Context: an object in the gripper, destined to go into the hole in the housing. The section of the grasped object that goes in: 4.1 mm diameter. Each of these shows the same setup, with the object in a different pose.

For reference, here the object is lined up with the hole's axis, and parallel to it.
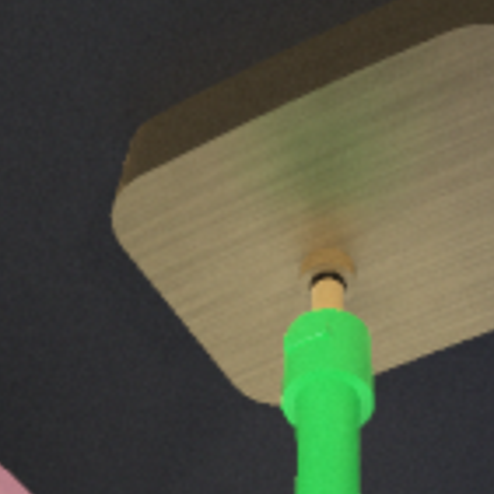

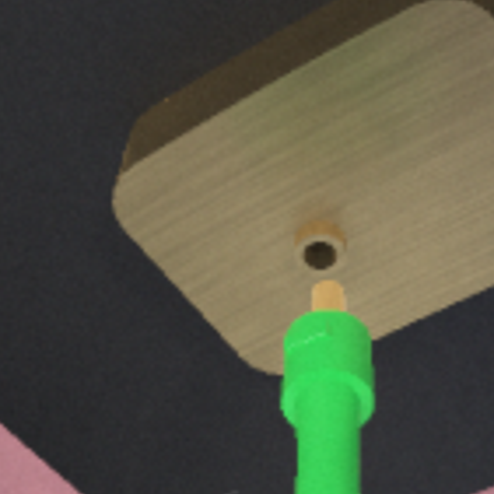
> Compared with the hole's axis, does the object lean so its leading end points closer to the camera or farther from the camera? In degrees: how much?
0 degrees
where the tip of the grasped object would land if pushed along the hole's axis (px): [327, 245]

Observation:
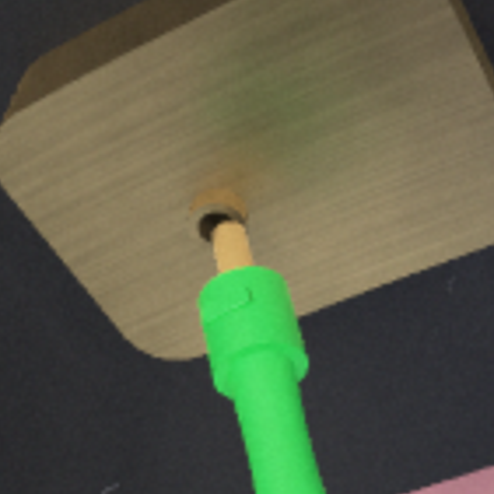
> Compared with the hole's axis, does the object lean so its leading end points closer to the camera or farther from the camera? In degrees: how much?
11 degrees closer
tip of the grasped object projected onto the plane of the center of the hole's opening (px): [228, 227]

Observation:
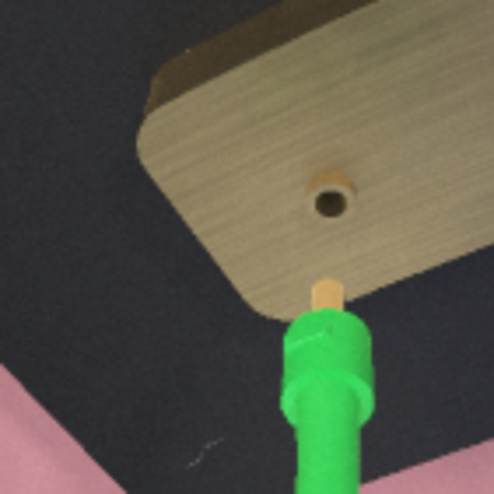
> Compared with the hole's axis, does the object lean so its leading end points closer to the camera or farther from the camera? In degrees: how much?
0 degrees
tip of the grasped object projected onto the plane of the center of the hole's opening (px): [327, 198]
